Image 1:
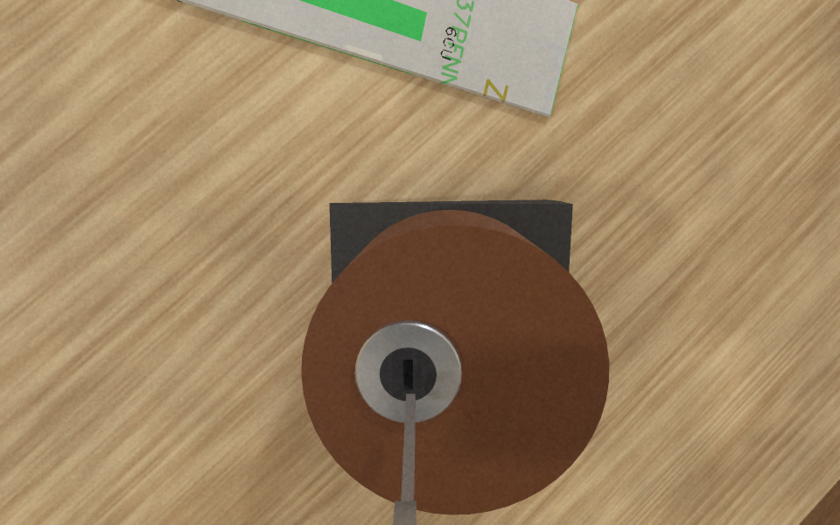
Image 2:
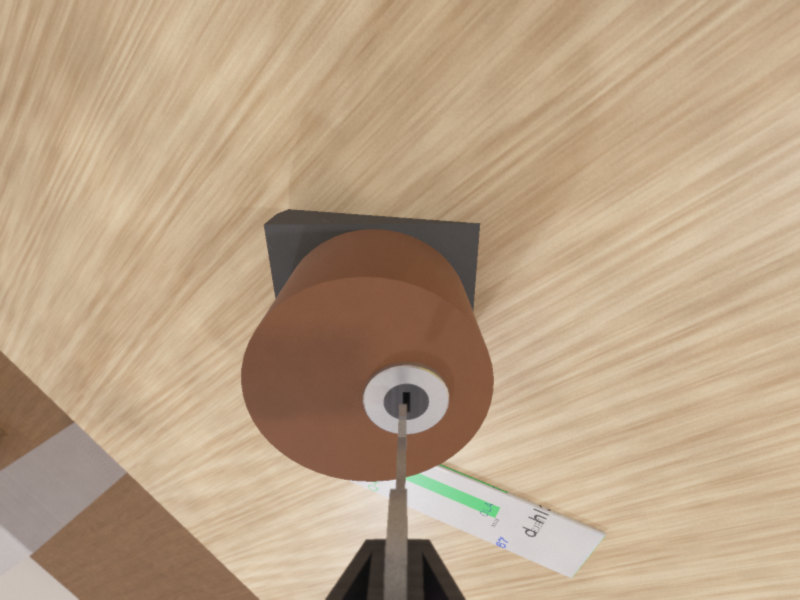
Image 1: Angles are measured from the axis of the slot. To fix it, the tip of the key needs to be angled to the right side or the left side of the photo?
It needs to be angled to the right side.
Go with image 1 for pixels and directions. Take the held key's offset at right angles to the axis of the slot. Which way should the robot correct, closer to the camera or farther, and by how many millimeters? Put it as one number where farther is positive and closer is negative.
-2.9 mm
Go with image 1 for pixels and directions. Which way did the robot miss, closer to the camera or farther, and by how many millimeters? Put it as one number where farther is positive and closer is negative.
+2.9 mm
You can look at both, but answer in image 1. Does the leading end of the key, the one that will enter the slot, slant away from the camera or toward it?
toward
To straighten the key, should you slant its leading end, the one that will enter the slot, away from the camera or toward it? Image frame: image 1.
away
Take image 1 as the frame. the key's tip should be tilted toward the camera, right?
no
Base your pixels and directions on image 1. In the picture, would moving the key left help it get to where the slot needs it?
Yes
